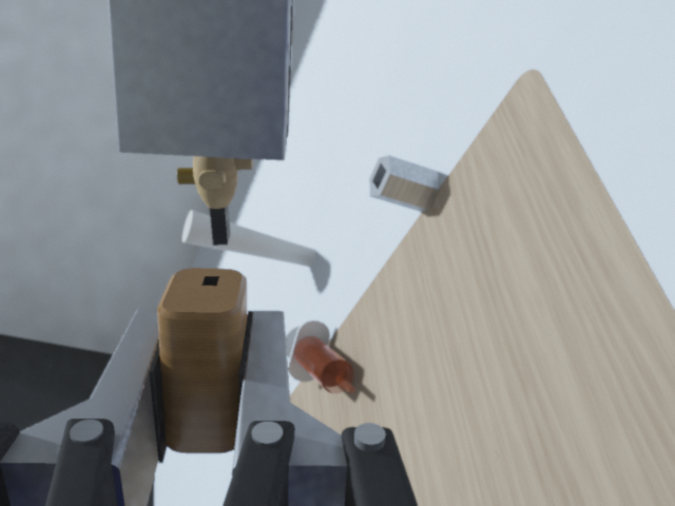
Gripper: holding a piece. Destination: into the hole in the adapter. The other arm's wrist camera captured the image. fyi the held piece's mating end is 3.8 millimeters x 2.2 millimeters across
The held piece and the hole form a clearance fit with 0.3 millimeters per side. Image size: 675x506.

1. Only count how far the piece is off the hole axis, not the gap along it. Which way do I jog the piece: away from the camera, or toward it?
away
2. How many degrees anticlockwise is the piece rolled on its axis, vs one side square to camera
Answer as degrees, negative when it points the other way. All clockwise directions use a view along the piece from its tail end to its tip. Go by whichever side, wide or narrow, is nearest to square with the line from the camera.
-8
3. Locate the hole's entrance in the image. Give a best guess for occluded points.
(210, 280)
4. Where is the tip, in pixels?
(221, 240)
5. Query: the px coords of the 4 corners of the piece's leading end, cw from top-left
(215, 235), (230, 235), (228, 245), (212, 245)
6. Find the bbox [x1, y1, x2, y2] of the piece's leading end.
[212, 235, 230, 245]
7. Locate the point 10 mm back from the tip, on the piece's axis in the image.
(216, 176)
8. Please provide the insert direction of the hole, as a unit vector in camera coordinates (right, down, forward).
[-0.04, 0.92, 0.38]
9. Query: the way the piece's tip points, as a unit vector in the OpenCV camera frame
[0.02, 0.91, 0.41]
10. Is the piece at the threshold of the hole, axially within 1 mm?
no
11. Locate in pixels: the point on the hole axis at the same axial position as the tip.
(208, 198)
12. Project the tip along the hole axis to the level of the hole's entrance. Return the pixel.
(224, 333)
